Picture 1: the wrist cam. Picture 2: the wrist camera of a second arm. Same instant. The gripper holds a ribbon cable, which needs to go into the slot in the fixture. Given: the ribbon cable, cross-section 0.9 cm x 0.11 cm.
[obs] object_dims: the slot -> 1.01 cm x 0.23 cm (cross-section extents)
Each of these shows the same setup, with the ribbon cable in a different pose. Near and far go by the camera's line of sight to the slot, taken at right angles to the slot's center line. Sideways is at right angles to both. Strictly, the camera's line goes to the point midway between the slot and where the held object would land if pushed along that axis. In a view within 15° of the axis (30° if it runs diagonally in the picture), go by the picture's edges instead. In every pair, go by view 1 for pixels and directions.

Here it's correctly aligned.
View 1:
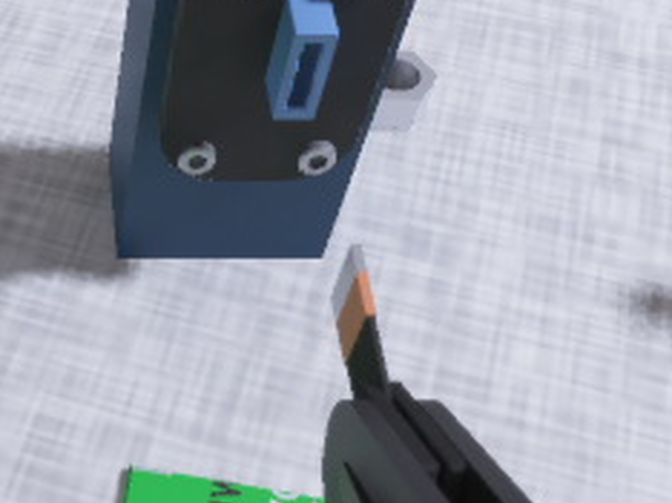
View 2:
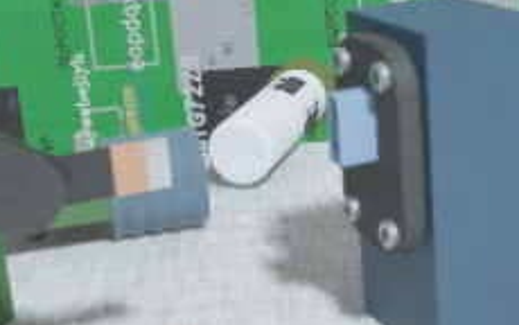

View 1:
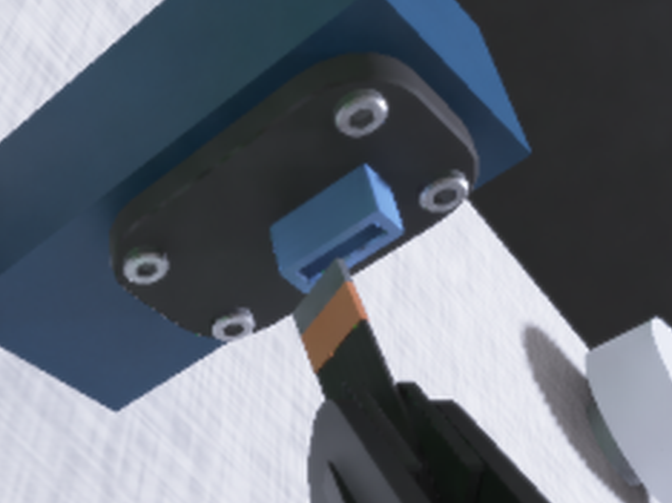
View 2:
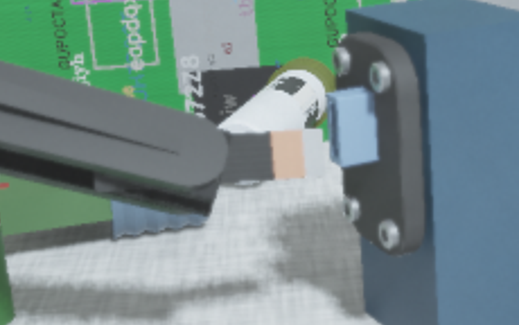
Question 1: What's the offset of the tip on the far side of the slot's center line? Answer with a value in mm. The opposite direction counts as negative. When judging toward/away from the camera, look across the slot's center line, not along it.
1.6

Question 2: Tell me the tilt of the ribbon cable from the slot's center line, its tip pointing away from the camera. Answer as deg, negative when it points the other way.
5

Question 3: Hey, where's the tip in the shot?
[317, 287]

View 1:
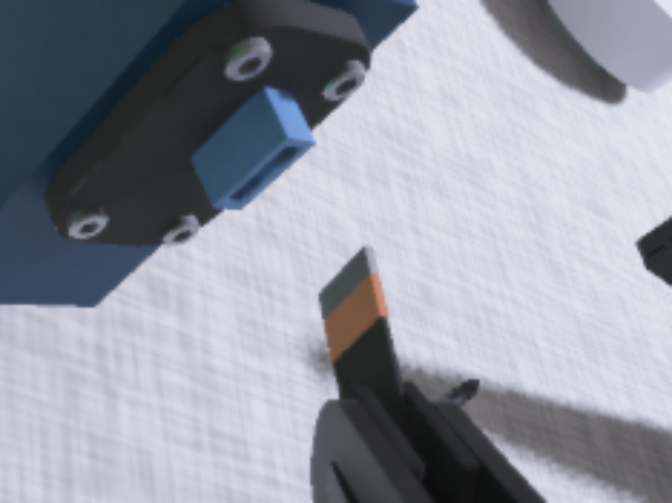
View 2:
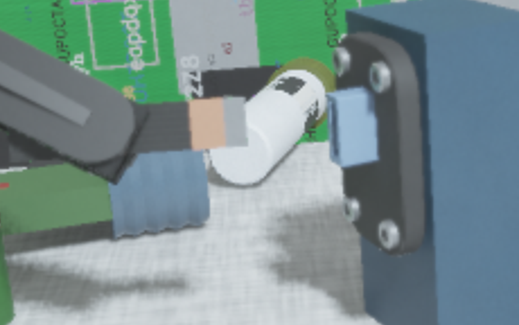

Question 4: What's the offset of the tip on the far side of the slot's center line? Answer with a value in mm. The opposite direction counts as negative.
-2.8

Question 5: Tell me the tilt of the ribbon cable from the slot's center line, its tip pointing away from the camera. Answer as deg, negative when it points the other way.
19

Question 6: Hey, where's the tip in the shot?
[344, 271]

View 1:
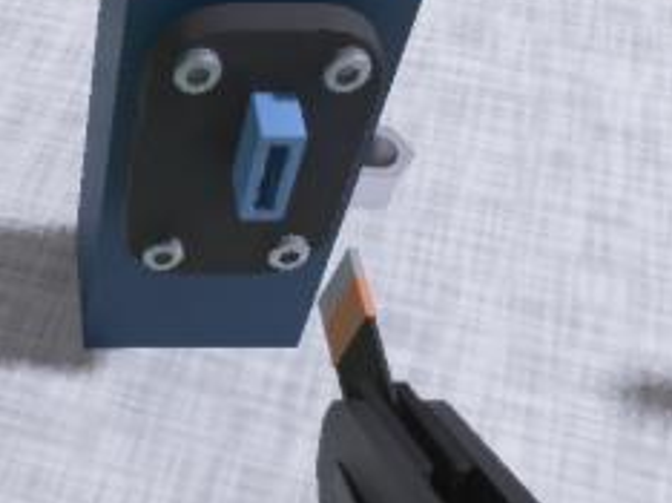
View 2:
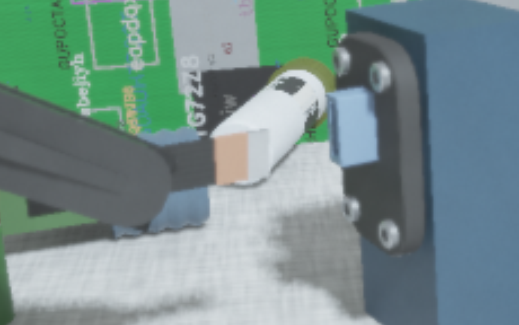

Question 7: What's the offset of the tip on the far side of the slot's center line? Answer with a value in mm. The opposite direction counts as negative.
2.1

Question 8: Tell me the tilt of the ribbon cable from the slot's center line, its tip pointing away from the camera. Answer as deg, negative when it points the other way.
1

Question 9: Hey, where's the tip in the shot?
[337, 275]

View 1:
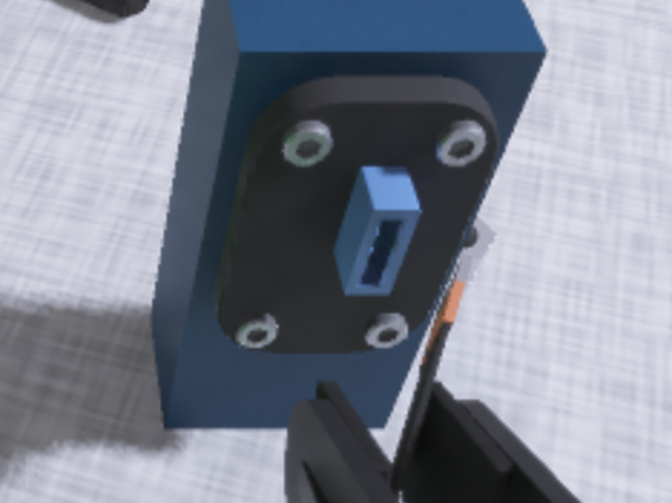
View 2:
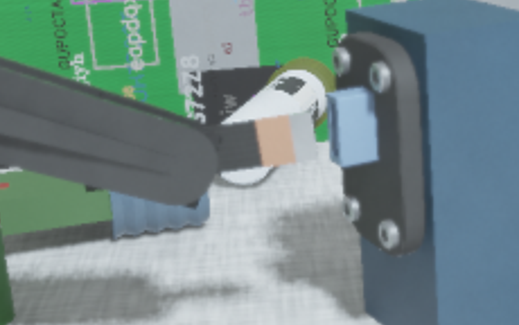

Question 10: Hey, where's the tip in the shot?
[455, 283]

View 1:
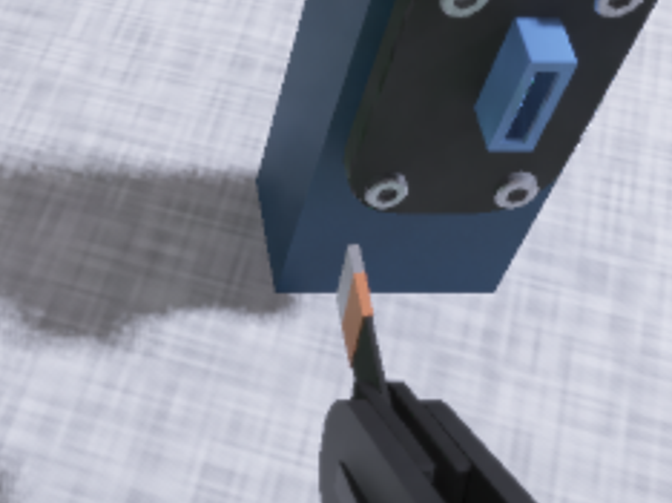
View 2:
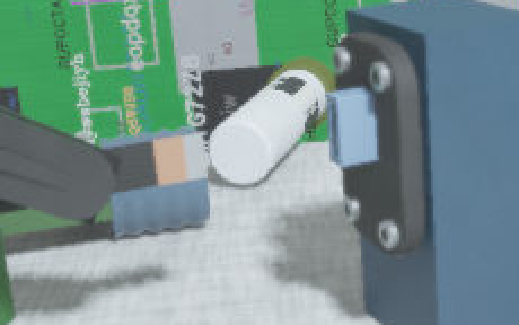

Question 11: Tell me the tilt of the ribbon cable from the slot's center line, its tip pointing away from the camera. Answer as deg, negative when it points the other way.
1

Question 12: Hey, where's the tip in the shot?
[347, 272]
